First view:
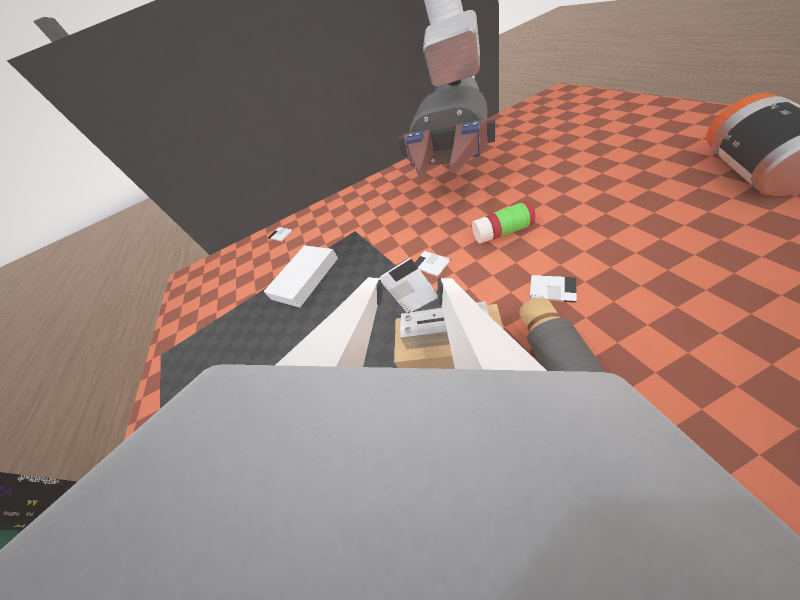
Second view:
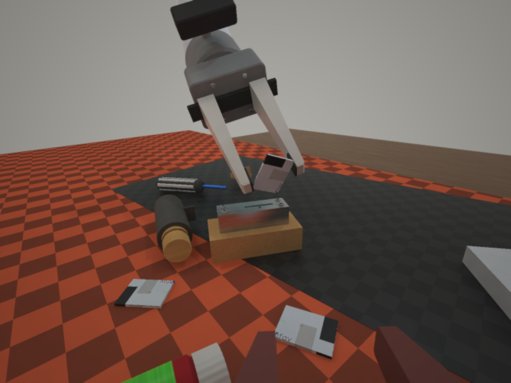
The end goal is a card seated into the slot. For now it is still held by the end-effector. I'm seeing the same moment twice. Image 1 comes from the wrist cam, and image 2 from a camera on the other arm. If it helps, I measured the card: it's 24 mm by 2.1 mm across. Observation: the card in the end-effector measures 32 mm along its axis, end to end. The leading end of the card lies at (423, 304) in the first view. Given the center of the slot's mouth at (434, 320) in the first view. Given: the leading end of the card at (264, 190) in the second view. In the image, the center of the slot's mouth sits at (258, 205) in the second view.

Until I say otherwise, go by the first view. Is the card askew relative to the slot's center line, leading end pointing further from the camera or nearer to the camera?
Nearer

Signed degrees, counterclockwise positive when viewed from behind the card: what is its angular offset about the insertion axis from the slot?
+6

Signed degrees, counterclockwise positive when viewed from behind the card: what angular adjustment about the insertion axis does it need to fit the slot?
-6

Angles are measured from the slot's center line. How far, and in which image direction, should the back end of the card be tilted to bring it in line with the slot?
18° to the right

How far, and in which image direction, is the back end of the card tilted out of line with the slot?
18° to the left

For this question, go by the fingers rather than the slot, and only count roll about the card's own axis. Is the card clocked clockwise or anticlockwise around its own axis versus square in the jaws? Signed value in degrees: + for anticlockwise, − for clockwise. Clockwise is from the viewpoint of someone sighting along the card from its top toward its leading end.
-1

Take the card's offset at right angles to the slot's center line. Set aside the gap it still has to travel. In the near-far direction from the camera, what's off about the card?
It's too far from the camera.
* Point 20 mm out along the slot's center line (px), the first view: (428, 302)
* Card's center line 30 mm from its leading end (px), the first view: (396, 270)
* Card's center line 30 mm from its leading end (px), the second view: (279, 159)
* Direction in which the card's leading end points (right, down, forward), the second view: [-0.37, 0.79, 0.49]
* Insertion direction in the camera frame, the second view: [0.04, 0.93, 0.36]
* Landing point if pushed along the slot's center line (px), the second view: (265, 206)
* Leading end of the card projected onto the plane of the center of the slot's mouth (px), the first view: (427, 317)
